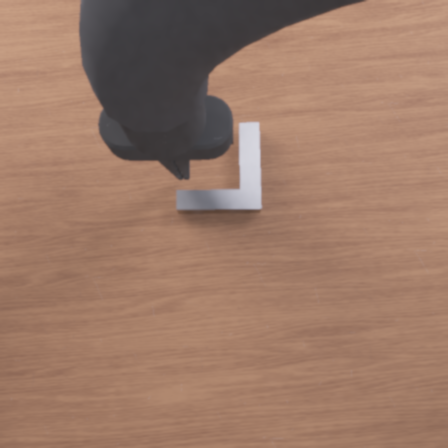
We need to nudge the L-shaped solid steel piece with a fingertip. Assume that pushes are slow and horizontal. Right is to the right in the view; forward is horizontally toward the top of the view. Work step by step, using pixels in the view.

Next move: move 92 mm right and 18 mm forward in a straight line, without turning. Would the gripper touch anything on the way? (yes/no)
Path of the gripper's tip: (183, 176) to (269, 160)
Height above the table: 11 mm to 11 mm
After 55 mm, a finger hits the L-shaped solid steel piece at (240, 167).
Answer: yes
